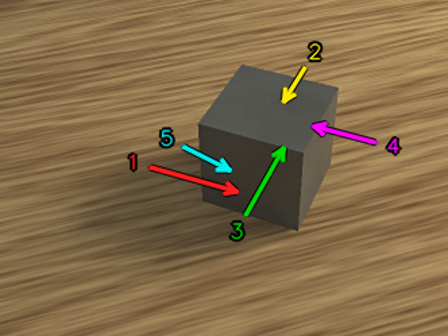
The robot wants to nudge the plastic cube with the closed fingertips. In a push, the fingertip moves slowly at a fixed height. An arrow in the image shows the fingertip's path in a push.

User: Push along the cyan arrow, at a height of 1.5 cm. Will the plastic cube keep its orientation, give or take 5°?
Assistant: No

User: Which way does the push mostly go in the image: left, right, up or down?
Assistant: right

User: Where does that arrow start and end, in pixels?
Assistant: From (184, 147) to (229, 169)
